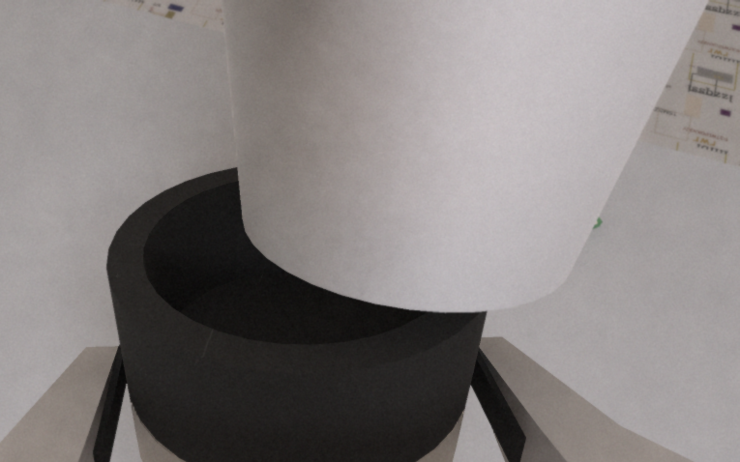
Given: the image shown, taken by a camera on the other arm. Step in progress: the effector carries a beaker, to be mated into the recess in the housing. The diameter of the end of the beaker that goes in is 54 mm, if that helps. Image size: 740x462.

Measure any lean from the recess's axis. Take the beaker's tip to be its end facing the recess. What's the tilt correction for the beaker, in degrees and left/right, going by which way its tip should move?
3.3° right
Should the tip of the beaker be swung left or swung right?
It should be swung right.
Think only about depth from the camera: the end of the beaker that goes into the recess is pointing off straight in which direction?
Toward the camera
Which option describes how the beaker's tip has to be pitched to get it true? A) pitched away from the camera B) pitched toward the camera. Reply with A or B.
A
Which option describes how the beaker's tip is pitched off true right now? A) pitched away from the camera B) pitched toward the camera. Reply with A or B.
B
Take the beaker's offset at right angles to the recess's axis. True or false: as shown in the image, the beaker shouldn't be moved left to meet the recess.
False
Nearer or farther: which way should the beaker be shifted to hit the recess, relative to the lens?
Farther
